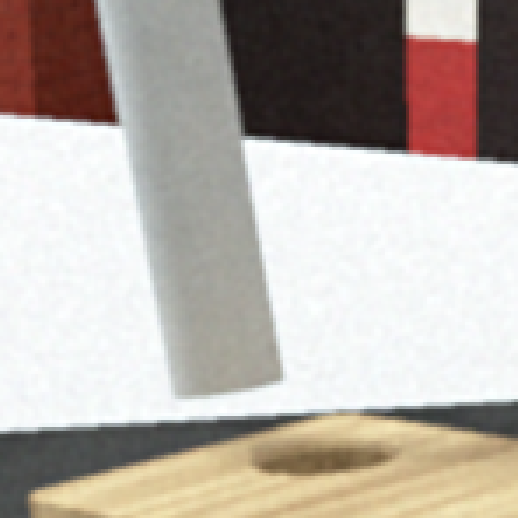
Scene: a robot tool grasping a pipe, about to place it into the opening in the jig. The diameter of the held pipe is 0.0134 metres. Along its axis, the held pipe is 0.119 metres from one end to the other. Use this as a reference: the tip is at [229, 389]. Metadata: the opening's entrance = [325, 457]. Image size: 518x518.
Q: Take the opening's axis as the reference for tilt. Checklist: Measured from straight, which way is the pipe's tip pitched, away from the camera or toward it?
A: The tip is pitched 5° toward the camera.
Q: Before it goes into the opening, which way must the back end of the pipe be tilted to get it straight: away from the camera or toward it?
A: The back end must be tilted 5° toward the camera.
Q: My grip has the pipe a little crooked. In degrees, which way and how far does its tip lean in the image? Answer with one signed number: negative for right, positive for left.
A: -5°
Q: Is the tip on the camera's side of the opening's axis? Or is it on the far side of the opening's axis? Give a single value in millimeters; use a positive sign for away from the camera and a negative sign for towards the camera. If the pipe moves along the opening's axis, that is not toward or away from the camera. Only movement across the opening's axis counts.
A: +10.2
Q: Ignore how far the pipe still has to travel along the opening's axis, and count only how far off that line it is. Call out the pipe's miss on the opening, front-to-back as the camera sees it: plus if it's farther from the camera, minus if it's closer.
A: +10.2 mm
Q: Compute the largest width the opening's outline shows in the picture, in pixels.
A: 137 px
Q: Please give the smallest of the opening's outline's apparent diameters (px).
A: 30 px
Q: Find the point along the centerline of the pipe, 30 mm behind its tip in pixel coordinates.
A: [181, 130]
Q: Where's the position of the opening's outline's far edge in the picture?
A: [323, 442]
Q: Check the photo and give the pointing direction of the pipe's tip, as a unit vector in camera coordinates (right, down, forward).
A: [0.15, 0.96, 0.22]
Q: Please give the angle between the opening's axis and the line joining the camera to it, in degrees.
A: 77°
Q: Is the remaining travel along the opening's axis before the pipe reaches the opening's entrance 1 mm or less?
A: No
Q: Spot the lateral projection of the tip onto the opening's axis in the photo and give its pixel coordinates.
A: [320, 398]
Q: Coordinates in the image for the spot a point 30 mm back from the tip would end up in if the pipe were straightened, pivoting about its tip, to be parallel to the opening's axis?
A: [203, 128]
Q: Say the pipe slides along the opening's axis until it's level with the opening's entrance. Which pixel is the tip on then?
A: [234, 445]
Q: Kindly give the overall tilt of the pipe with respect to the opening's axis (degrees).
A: 7°
